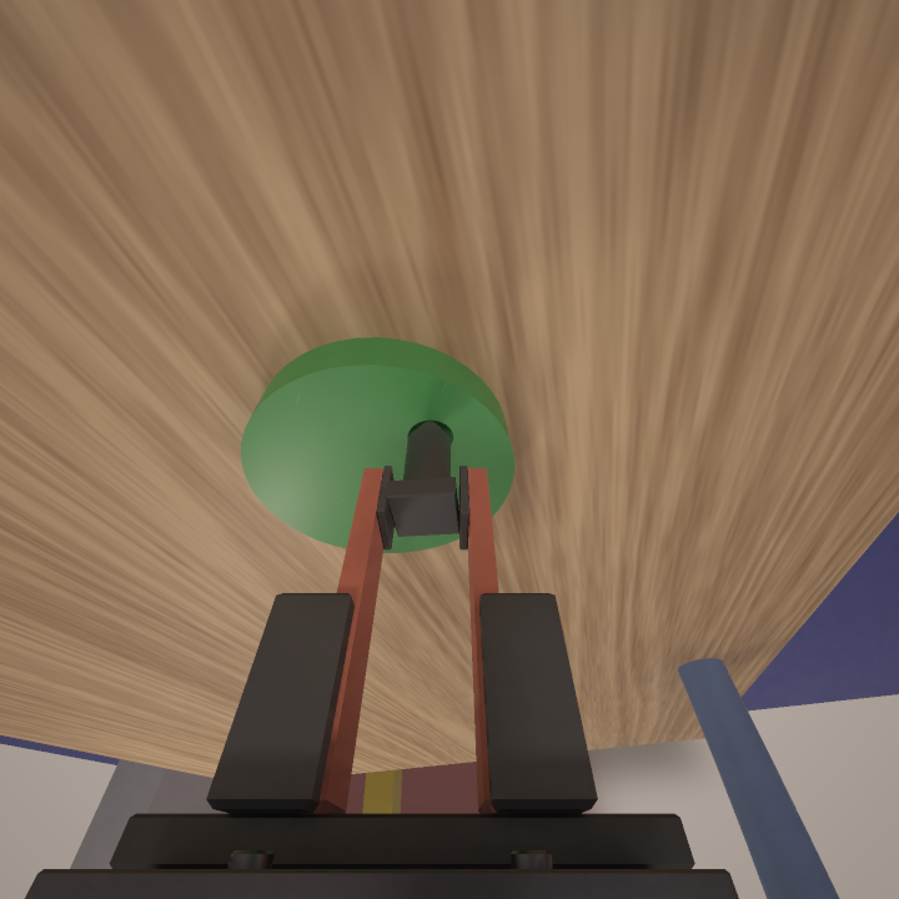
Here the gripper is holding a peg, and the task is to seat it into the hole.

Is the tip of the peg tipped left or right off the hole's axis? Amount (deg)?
Right, 2 degrees
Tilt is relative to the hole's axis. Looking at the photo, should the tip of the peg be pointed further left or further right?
It should be pointed further left.
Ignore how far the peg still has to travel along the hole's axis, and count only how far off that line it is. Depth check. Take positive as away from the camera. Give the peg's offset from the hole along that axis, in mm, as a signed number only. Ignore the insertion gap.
-6.6
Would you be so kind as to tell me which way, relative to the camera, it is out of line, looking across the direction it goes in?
Toward the camera
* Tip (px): (430, 426)
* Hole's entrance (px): (430, 438)
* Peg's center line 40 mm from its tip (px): (425, 515)
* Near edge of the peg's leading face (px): (430, 421)
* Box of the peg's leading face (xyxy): [422, 421, 437, 432]
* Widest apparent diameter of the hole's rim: 46 px
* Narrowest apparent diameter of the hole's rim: 34 px
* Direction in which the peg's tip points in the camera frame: [0.00, -0.68, 0.73]
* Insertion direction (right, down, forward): [-0.04, -0.68, 0.73]
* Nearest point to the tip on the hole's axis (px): (430, 440)
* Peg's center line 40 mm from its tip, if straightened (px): (430, 515)
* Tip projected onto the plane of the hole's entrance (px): (430, 424)
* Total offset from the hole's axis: 6.6 mm
